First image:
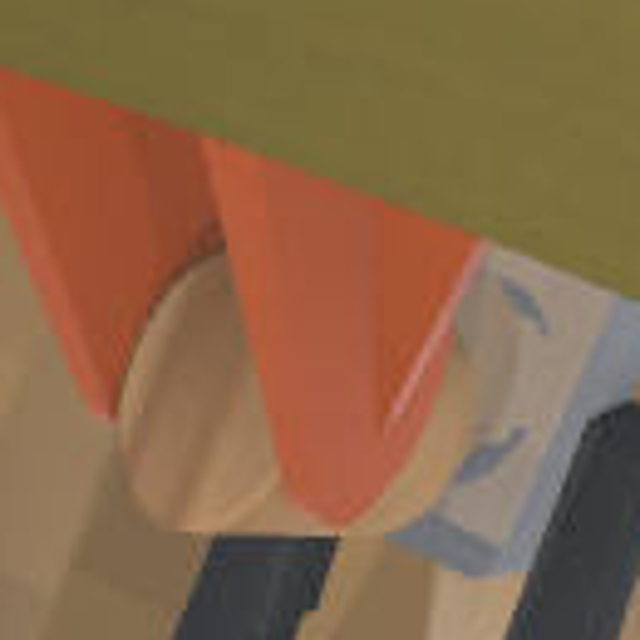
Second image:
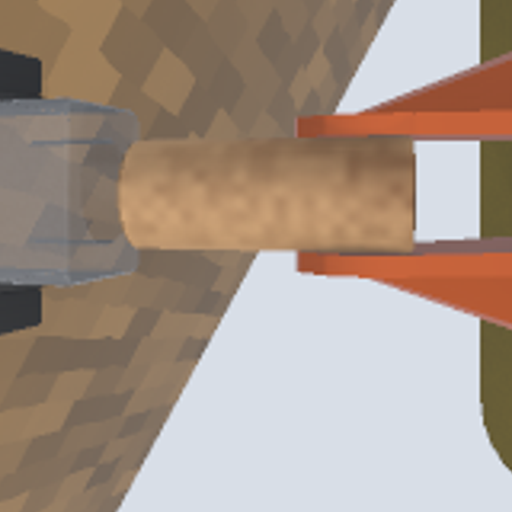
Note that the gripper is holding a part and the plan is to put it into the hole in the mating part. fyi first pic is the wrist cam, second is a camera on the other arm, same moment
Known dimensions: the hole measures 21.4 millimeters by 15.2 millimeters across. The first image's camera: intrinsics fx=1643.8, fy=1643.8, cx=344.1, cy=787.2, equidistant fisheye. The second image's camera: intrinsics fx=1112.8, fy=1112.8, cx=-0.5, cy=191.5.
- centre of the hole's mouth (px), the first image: (432,375)
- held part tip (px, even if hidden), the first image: (391,424)
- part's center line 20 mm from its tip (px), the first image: (304,404)
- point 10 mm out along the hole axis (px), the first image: (393,368)
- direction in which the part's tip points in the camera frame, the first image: [0.36, -0.13, 0.92]
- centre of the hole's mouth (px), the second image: (106,192)
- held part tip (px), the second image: (135,194)
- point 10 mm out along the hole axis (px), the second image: (175,192)
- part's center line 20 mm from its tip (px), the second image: (285,194)
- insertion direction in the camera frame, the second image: [-0.91, 0.00, 0.41]
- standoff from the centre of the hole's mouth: 5.9 mm
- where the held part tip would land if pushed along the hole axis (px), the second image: (95,194)
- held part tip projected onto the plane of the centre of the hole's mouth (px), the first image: (414,426)
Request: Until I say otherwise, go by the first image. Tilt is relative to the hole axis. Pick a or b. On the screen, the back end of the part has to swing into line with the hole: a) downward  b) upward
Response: a
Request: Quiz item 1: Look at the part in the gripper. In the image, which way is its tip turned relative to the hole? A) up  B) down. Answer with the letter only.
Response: B
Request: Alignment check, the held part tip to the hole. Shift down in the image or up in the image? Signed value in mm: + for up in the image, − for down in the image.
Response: +4.8
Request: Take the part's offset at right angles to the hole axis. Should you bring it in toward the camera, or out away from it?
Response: In toward the camera
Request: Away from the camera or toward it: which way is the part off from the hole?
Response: away
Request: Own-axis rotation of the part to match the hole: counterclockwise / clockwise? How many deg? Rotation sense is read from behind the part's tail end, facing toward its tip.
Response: 1 degree clockwise
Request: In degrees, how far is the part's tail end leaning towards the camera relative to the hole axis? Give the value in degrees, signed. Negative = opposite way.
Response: +1
